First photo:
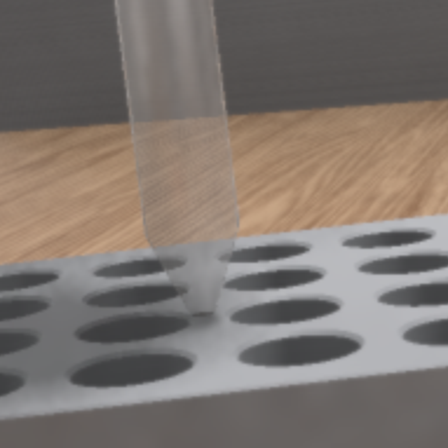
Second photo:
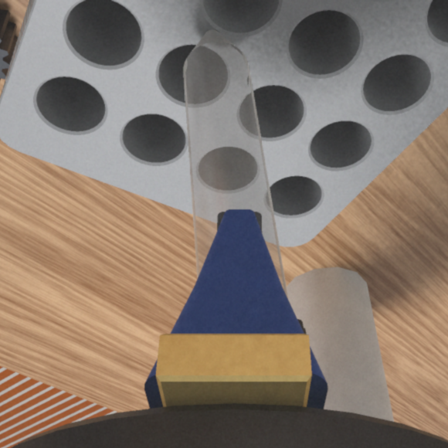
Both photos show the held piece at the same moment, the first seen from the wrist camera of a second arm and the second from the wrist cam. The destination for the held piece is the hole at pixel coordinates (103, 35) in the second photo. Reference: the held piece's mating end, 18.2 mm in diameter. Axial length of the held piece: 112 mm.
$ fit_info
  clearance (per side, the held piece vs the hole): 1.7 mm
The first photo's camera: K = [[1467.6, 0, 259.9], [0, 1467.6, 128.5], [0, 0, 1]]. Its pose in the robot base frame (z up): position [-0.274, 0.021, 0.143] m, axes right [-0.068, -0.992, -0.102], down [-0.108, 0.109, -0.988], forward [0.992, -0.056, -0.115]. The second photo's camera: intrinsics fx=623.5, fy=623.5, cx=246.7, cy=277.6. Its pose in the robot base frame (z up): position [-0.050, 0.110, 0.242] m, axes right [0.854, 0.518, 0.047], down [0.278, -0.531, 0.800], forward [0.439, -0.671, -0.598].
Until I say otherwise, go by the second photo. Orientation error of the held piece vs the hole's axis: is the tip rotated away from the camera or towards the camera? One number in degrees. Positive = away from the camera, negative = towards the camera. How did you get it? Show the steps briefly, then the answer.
If it were straight, the held piece would be seen about 32° from end-on
It's seen about 33° from end-on
Its tail end leans 33 - 32 = 1° away from the camera, so its tip points towards the camera
So: -1
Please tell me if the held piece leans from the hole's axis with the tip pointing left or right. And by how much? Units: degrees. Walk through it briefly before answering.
Tip at (212, 36)
50 mm back along its center line: (226, 155)
If it were straight, that would be at (214, 154)
The difference has a component of 11.6 px right
At about 4.09 px/mm, that's 11.6 / 4.09 = 2.8 mm
Its tail end leans asin(2.8 / 50) = 3° that way, so its tip points left
So: 3° left
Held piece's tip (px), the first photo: (203, 314)
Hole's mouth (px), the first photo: (298, 347)
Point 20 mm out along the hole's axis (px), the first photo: (287, 234)
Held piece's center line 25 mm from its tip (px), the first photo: (186, 184)
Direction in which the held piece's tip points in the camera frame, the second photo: [-0.10, -0.81, 0.58]
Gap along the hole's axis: 1.3 mm
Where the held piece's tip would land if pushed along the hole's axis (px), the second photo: (212, 34)
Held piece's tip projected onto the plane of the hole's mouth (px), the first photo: (203, 320)
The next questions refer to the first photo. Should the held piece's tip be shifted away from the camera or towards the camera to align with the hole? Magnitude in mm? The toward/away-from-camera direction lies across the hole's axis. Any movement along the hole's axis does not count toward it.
26.6 mm towards
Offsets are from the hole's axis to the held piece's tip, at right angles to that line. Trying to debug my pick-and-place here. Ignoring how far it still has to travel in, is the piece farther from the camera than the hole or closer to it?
Farther
